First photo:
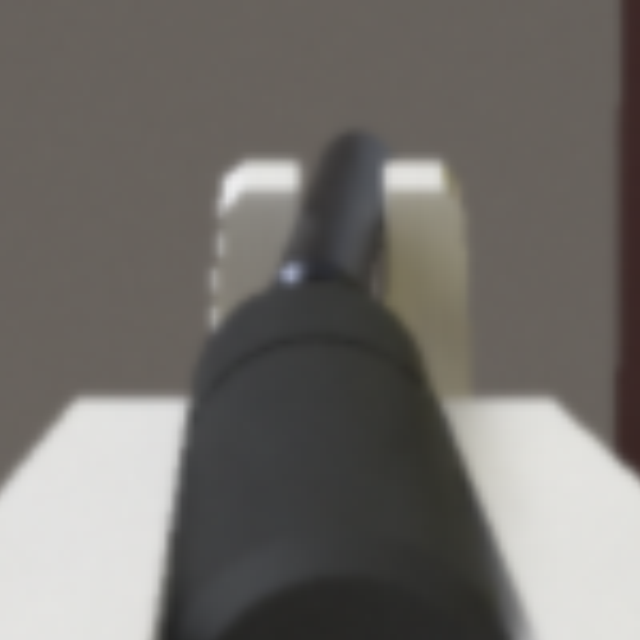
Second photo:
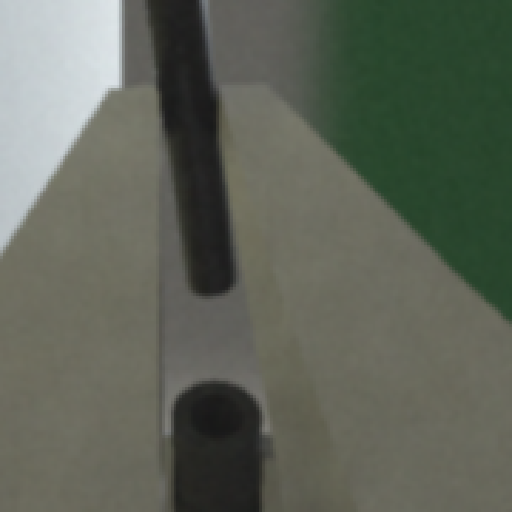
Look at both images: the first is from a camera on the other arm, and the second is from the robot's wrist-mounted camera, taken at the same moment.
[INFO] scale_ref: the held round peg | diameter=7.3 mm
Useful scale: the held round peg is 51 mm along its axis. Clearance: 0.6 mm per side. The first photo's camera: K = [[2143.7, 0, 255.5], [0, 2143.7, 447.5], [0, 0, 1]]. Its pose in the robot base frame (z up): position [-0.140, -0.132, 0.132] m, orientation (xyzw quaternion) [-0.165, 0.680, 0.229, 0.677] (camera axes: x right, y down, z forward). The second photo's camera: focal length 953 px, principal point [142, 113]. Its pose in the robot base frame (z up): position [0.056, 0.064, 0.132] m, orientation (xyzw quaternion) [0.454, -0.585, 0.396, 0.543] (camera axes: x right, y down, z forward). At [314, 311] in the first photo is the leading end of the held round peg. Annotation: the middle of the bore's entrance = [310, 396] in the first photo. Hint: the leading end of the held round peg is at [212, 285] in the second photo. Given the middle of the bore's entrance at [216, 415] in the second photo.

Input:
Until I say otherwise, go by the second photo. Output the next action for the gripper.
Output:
Tilt the held round peg's back end 6° right and 3° closer to the camera, pivoting on its leading end. Shift the held round peg 0.9 mm right and 1.0 mm farther from the camera. Then push it straight in.
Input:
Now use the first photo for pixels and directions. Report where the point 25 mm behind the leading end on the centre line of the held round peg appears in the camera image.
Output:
[338, 230]
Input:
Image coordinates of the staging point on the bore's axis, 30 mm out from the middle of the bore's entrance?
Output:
[300, 293]
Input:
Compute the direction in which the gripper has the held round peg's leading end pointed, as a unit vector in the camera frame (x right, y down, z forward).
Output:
[-0.11, 0.33, -0.94]
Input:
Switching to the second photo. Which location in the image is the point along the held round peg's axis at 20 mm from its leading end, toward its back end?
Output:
[196, 163]
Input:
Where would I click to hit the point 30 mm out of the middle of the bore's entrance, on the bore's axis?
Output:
[218, 269]
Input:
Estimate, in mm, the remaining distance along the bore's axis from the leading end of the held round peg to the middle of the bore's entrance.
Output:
27.9 mm
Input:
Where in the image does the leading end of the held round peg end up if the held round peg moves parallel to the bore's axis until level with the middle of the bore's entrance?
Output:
[210, 420]
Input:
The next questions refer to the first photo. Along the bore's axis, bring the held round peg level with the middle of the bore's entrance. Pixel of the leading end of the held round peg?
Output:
[326, 411]
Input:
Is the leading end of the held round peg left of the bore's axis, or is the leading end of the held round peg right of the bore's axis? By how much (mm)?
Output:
1.0 mm right
